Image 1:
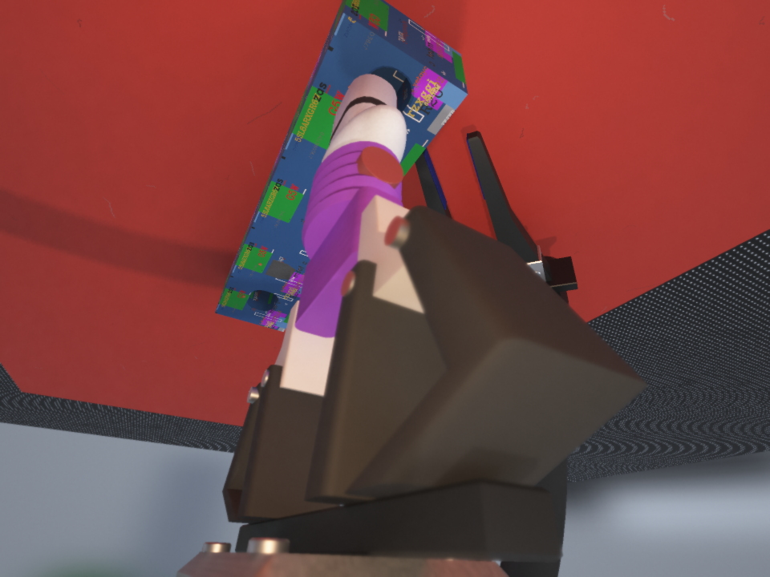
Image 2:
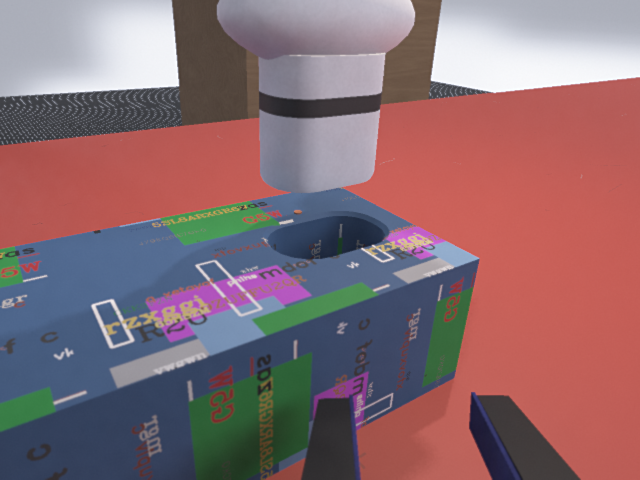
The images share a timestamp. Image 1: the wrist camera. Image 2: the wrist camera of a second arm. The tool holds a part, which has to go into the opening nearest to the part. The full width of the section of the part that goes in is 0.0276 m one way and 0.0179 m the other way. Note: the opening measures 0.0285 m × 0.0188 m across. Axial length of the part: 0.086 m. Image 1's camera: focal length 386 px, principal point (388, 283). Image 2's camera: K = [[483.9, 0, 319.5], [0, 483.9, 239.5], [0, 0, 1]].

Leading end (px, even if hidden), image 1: (365, 109)
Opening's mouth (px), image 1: (380, 104)
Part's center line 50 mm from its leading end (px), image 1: (354, 200)
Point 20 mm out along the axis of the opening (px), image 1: (378, 133)
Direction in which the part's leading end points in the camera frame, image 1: [0.03, -0.81, 0.58]
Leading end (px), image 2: (318, 176)
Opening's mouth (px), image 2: (327, 232)
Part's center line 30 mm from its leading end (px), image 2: (323, 38)
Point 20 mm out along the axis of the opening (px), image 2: (332, 148)
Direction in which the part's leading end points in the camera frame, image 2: [-0.04, 0.90, 0.44]
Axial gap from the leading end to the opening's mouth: 11.4 mm
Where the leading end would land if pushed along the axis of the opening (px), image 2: (316, 220)
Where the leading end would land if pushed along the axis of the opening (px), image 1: (367, 93)
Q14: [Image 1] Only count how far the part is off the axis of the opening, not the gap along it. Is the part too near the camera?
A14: Yes
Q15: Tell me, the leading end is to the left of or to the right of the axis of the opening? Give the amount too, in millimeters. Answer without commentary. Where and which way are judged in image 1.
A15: Left, 5.7 mm
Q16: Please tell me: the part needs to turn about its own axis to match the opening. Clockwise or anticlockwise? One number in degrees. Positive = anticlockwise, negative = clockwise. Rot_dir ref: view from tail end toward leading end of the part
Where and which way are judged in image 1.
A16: 0
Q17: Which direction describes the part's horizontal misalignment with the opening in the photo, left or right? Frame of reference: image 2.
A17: Left
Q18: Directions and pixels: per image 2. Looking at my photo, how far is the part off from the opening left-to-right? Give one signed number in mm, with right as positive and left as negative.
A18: -2.9 mm
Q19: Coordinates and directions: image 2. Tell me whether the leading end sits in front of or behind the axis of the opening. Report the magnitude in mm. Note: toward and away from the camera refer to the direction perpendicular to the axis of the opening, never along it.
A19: Behind, 6.4 mm
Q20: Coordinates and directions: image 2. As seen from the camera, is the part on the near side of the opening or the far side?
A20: far
